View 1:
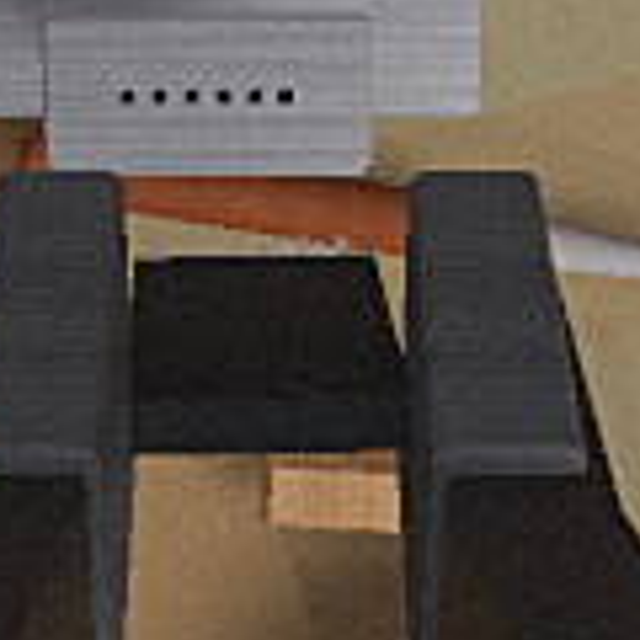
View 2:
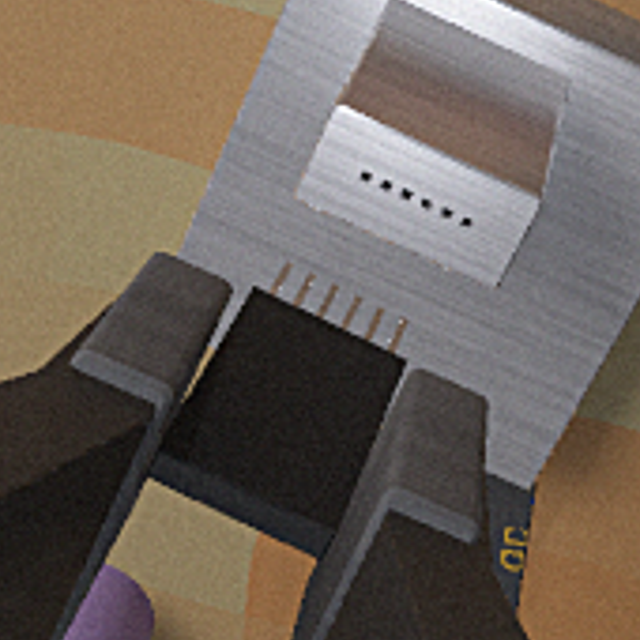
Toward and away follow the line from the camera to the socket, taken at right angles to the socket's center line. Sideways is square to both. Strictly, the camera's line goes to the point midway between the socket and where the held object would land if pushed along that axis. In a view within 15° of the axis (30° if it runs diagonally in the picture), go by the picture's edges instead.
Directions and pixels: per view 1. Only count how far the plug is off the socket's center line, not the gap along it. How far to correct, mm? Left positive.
4 mm
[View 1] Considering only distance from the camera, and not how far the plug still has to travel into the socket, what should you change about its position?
Move it closer to the camera
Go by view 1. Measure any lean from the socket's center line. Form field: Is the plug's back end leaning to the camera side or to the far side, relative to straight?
The back end leans 2° to the camera side.
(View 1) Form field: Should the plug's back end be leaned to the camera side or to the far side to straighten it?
The back end should be leaned 2° to the far side.
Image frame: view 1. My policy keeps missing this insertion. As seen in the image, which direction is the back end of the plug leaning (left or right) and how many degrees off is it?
Right, 3 degrees
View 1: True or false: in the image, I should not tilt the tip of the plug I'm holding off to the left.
True
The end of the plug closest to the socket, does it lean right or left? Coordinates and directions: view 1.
It leans left.
